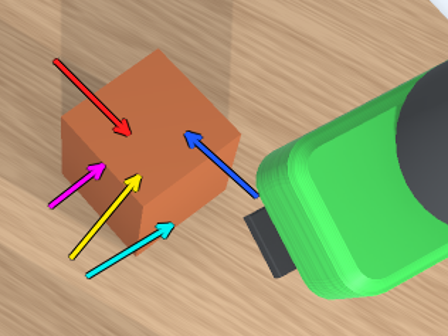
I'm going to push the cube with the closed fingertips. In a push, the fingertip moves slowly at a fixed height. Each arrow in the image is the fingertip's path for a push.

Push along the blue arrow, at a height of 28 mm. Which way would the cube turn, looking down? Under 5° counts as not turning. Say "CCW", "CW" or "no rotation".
CCW
